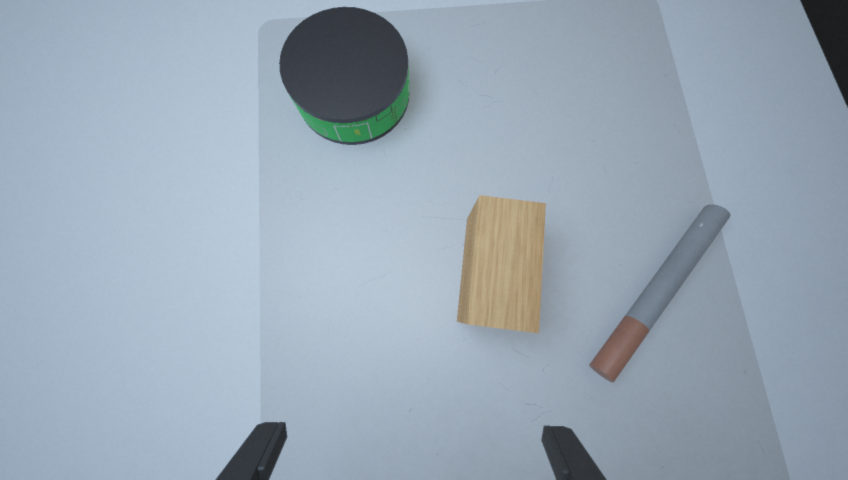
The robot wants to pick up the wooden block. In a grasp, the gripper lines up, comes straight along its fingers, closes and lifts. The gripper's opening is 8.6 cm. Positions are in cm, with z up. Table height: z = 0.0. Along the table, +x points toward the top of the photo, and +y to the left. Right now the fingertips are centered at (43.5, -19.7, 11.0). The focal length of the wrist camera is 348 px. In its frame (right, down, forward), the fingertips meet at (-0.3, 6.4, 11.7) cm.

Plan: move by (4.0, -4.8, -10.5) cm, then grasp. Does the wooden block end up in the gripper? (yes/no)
yes

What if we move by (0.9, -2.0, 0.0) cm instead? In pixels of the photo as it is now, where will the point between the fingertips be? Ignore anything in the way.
(472, 400)

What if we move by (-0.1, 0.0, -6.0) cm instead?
(415, 391)
